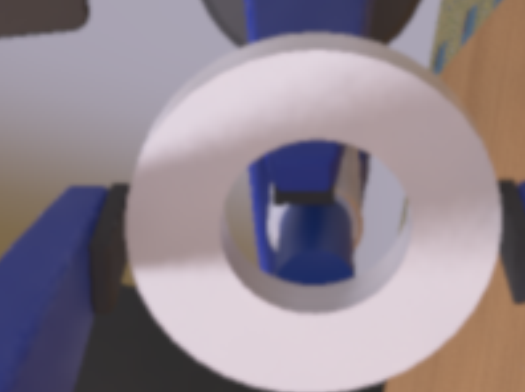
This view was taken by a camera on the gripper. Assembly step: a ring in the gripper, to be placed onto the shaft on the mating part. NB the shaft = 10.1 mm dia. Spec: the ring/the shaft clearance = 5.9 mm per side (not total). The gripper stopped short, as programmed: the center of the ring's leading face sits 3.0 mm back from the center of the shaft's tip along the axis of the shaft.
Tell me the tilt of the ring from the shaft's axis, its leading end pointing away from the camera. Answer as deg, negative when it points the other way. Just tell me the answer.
0.0
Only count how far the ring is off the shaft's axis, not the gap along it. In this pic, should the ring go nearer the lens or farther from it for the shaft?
Farther
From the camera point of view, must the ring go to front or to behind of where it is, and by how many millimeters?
To behind, 12.5 mm
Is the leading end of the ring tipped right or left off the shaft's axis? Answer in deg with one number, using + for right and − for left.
-0.3
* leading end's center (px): (316, 203)
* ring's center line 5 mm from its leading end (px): (316, 220)
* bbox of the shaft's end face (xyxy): [274, 250, 355, 323]
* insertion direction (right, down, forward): [-0.12, -0.28, 0.95]
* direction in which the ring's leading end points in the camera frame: [-0.12, -0.28, 0.95]
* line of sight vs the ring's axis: 23.3°
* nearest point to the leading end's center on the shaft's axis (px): (314, 298)
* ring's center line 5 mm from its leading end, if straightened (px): (316, 220)
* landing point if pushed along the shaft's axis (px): (316, 193)
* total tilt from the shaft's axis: 0.3°
